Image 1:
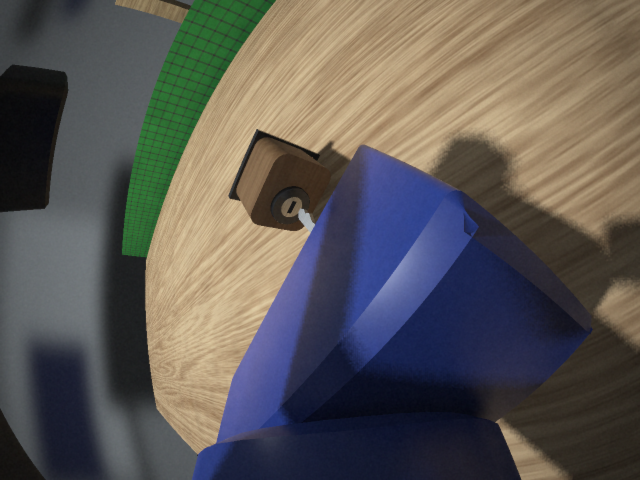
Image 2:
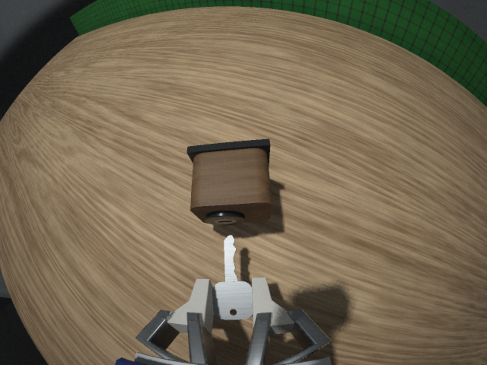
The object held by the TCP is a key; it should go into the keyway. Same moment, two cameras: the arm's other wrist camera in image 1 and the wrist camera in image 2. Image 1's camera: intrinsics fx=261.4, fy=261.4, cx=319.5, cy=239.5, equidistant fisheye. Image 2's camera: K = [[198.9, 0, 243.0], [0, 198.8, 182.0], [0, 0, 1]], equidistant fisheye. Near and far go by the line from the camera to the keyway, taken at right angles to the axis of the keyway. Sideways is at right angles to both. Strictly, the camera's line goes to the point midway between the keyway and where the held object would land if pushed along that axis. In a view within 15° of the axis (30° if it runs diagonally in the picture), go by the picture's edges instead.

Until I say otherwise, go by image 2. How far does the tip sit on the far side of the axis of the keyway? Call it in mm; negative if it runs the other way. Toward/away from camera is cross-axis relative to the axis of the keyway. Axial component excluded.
-0.3
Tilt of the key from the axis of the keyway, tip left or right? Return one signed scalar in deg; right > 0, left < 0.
0
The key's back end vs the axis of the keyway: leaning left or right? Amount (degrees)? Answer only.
0°
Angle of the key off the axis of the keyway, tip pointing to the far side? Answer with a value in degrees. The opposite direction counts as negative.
0
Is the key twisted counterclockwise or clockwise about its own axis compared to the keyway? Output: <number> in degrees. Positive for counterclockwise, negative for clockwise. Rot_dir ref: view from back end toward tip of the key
0
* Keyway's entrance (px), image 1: [291, 207]
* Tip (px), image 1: [301, 210]
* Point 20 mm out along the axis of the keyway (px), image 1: [307, 225]
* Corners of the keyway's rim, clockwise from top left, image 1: [292, 200], [296, 201], [290, 213], [286, 212]
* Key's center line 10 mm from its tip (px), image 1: [309, 220]
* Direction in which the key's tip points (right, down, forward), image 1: [-0.49, -0.58, 0.65]
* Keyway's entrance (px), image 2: [225, 221]
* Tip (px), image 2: [230, 235]
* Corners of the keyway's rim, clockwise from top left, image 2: [218, 221], [231, 220], [232, 221], [219, 222]
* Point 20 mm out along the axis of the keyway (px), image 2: [225, 254]
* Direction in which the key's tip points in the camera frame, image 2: [-0.05, -0.90, 0.42]
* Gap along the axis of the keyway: 9.0 mm
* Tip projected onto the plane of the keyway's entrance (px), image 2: [230, 221]
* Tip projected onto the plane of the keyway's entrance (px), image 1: [294, 202]
